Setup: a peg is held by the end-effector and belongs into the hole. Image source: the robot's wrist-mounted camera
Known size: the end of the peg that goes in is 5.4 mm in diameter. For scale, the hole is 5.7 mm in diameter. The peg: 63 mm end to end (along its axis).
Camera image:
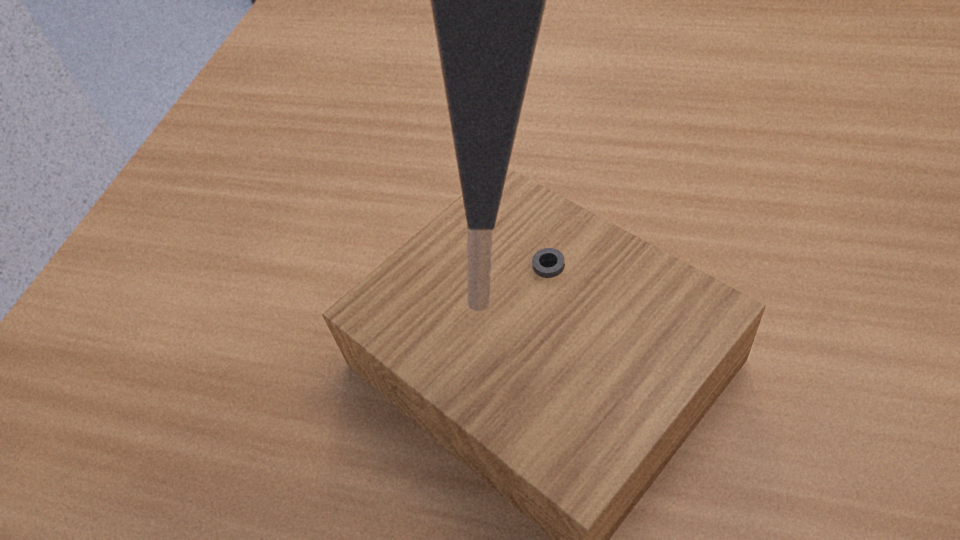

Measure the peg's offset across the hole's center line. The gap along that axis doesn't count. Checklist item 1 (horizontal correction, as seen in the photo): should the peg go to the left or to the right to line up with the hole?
Right
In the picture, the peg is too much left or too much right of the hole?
Too much left
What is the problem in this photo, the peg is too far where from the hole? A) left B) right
A
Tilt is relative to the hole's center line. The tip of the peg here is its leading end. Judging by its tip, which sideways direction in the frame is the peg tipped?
Left
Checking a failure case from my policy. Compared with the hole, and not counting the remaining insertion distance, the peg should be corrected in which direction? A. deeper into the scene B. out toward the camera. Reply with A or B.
A
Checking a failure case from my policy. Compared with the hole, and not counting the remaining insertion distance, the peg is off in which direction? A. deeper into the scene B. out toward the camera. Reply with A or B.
B
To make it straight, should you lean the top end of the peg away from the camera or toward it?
away
